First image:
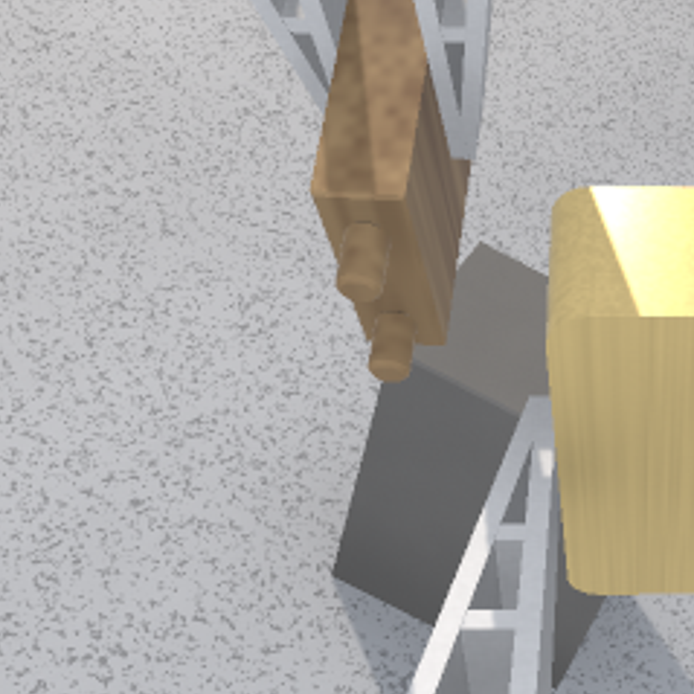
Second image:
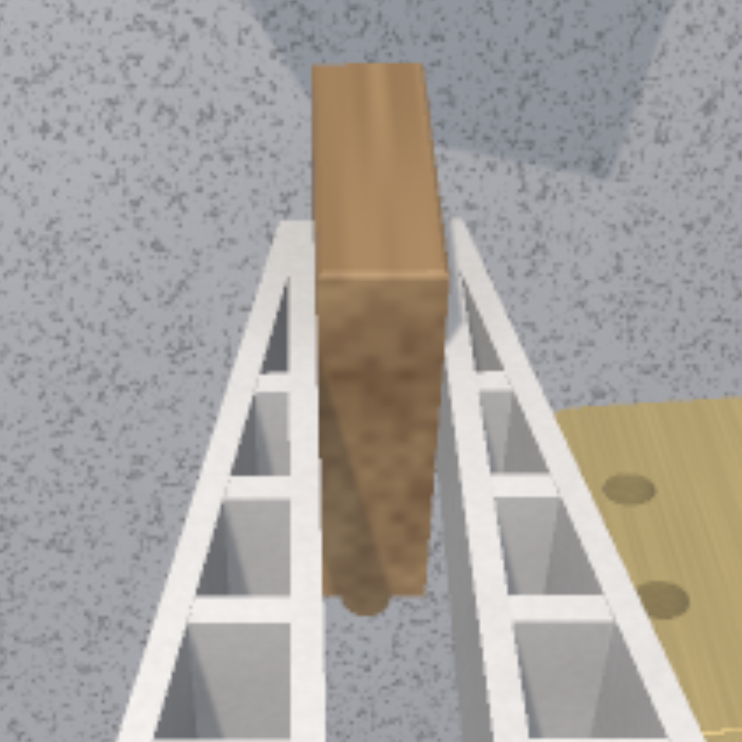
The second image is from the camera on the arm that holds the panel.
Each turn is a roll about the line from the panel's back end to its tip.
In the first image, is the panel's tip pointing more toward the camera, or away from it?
Toward
